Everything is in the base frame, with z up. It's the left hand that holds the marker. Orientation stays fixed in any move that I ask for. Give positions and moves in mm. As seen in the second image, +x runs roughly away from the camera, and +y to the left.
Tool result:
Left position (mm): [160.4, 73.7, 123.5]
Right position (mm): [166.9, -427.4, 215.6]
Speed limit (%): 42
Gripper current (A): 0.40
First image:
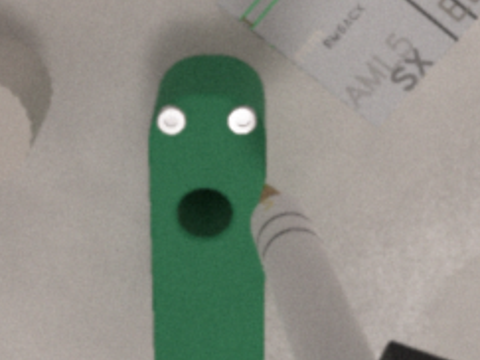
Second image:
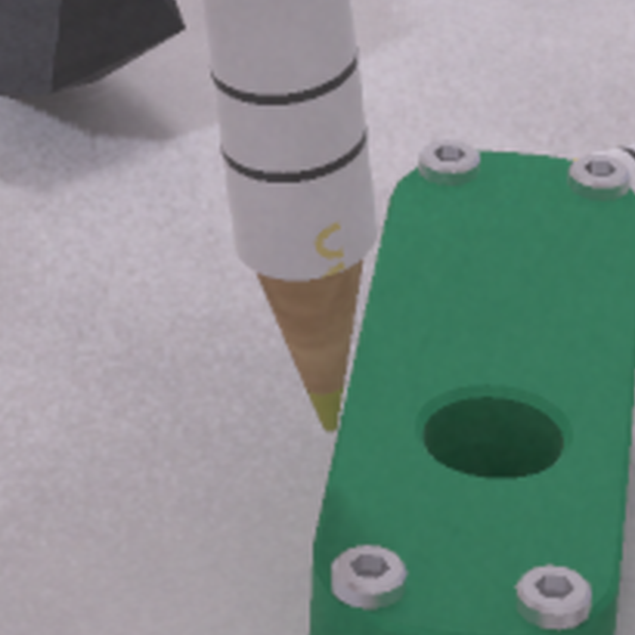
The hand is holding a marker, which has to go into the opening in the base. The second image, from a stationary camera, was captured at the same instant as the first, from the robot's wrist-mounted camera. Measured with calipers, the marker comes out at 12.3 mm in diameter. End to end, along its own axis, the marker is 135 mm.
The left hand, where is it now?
[160.4, 73.7, 123.5]
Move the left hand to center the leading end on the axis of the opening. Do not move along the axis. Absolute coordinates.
[170.2, 59.7, 123.5]
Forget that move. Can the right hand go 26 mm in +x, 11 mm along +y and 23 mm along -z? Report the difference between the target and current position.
[26.0, 11.0, -23.0]
